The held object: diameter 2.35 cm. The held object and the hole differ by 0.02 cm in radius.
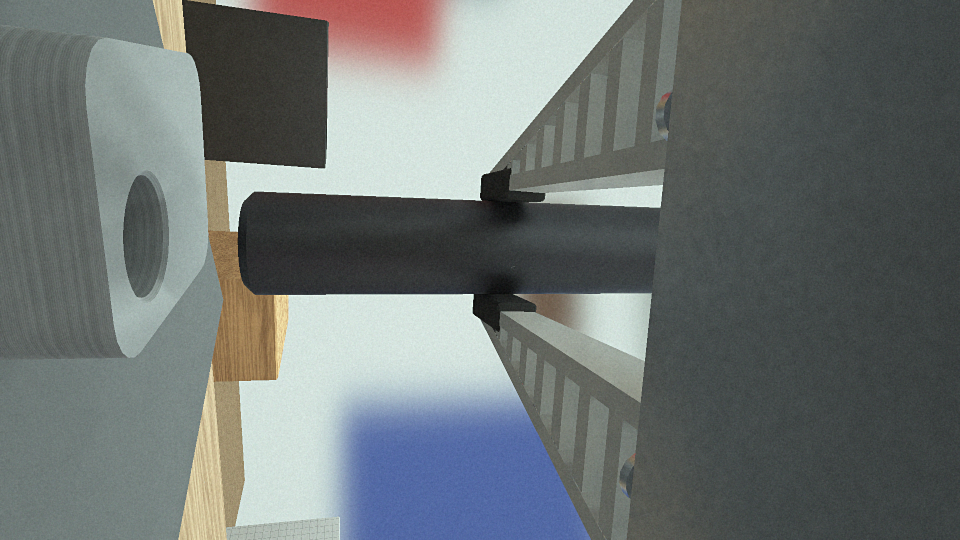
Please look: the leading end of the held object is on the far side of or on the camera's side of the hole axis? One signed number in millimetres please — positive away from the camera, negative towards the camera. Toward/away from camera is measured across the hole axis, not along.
11.7
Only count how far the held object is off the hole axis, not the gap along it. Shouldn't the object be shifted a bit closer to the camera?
Yes
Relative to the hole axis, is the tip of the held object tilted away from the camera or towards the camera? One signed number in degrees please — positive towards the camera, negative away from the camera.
-1
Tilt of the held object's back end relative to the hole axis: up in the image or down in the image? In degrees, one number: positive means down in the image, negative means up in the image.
-1
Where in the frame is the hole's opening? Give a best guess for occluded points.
(148, 237)
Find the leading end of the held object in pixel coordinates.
(246, 243)
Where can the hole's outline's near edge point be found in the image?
(125, 236)
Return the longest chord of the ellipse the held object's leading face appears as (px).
86 px
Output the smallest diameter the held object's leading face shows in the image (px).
16 px
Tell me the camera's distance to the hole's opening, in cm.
12.1 cm
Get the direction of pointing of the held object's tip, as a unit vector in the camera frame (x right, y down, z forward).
[-0.97, 0.00, -0.23]
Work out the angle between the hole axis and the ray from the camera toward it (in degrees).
73°
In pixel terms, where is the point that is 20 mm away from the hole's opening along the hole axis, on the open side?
(257, 241)
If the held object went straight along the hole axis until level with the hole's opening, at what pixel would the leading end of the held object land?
(167, 240)
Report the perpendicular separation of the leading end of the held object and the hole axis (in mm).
11.7 mm
